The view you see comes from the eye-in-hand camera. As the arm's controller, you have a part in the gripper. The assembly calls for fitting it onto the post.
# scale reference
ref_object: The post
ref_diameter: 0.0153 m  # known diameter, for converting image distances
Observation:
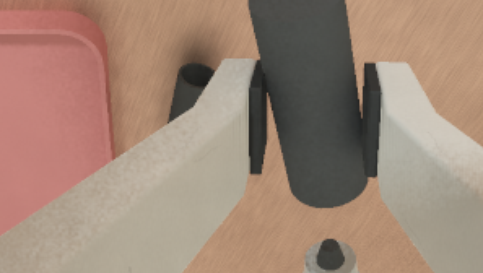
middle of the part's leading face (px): [329, 179]
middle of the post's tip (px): [329, 245]
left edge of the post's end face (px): [321, 245]
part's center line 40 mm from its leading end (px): [304, 42]
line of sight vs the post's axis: 39°
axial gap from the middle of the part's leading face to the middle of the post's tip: 24.7 mm
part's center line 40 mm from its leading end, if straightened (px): [324, 41]
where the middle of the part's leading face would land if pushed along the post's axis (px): [331, 245]
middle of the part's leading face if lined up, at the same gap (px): [327, 179]
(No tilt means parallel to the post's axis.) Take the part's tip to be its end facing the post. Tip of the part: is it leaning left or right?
Right.
